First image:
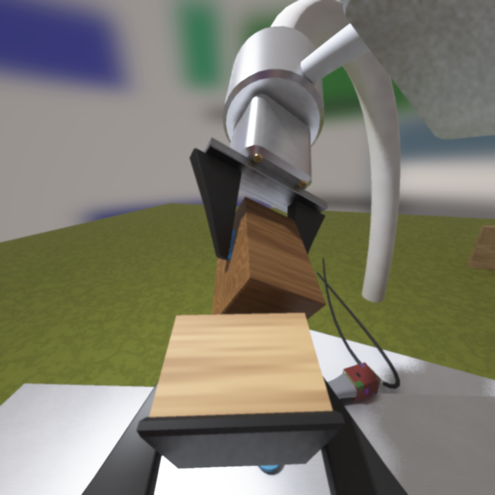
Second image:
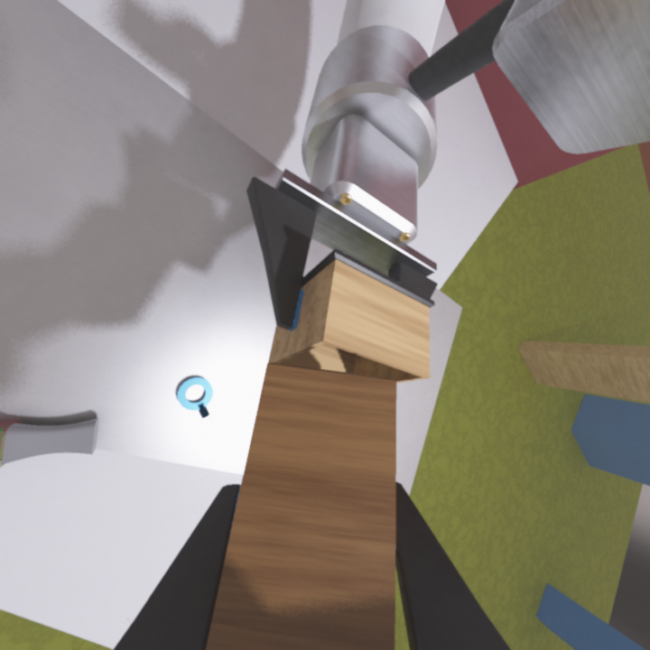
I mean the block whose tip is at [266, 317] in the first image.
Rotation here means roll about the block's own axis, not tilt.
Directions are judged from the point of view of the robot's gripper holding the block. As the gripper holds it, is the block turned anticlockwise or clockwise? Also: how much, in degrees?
Clockwise, 1.7°
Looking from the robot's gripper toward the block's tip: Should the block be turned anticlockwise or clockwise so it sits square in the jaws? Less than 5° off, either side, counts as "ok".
ok
